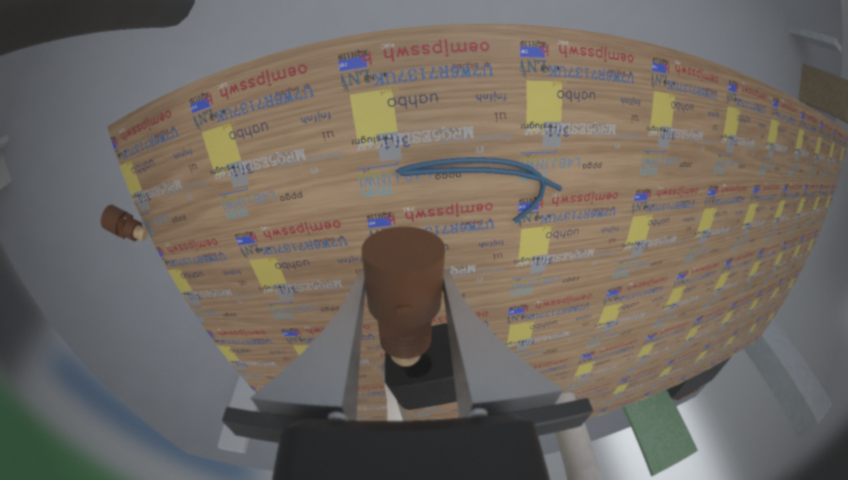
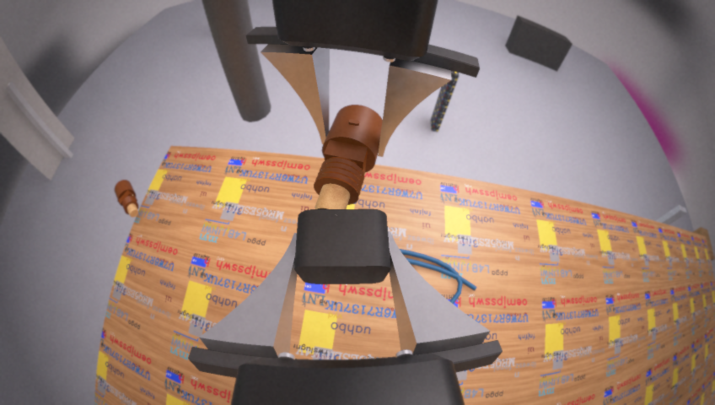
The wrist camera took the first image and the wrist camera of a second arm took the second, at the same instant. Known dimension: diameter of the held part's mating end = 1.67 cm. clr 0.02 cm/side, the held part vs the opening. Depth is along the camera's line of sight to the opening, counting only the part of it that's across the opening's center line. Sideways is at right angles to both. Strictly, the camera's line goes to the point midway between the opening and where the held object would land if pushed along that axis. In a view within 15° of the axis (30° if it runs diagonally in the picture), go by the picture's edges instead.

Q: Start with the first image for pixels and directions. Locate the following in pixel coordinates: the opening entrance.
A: (417,364)
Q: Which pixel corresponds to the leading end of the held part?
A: (405,355)
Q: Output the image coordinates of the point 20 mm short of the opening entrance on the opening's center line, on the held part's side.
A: (406,343)
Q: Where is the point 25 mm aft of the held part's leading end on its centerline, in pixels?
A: (404,325)
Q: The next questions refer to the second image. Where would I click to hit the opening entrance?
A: (337,219)
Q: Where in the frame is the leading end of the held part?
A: (328,214)
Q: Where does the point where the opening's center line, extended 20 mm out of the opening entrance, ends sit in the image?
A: (337,186)
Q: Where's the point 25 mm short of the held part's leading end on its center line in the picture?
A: (340,178)
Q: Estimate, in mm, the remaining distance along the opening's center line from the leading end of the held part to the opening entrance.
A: 4.9 mm
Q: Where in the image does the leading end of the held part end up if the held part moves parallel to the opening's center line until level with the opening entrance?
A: (328,223)
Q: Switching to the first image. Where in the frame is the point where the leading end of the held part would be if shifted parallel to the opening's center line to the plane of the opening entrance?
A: (408,360)
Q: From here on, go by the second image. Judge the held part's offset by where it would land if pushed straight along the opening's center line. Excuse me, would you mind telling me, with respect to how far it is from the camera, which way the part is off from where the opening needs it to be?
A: Too far from the camera
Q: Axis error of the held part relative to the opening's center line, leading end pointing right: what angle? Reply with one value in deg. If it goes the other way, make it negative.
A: -16
